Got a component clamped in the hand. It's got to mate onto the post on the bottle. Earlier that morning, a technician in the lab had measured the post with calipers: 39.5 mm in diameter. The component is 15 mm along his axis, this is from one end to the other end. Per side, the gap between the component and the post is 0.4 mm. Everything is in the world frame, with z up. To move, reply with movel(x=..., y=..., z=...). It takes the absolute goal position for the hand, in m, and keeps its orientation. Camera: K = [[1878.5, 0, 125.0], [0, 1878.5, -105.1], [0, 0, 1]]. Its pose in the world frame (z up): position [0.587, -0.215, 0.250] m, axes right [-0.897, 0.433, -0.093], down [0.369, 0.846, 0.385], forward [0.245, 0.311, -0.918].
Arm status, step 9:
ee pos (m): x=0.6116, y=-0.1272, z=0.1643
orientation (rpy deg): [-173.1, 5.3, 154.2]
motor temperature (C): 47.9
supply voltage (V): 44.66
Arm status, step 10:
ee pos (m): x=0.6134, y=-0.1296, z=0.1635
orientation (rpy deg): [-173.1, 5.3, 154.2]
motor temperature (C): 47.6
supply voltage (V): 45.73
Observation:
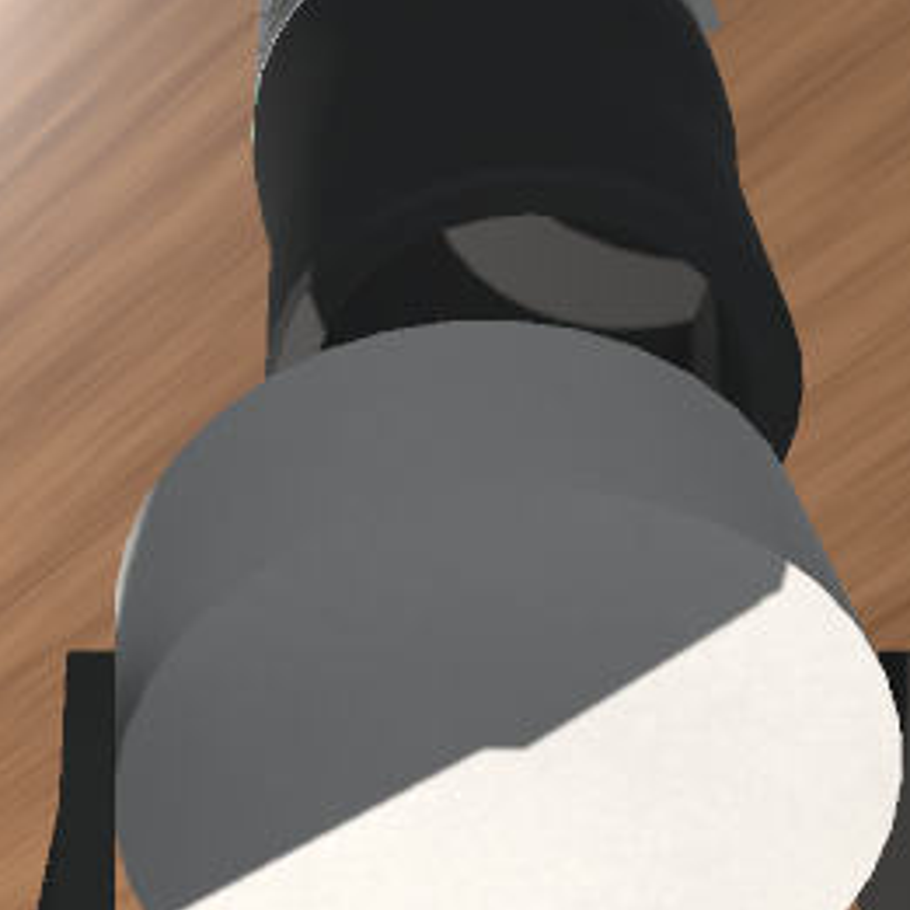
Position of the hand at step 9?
x=0.6116, y=-0.1272, z=0.1643
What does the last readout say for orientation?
[-173.1, 5.3, 154.2]
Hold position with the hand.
movel(x=0.6134, y=-0.1296, z=0.1635)
